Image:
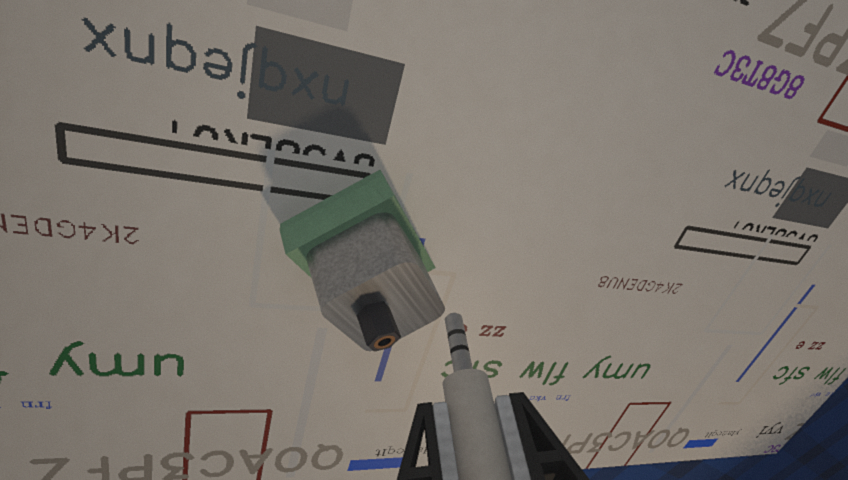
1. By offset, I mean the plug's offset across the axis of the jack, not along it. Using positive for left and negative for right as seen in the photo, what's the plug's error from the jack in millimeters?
-16 mm

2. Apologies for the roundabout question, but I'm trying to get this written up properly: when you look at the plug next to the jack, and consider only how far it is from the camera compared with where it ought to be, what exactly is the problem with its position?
It's too close to the camera

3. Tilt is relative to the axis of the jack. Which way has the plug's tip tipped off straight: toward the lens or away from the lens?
Away from the lens, by 8°.

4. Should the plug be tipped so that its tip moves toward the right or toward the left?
Its tip should move toward the left.

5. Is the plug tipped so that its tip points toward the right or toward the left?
Its tip points toward the right.
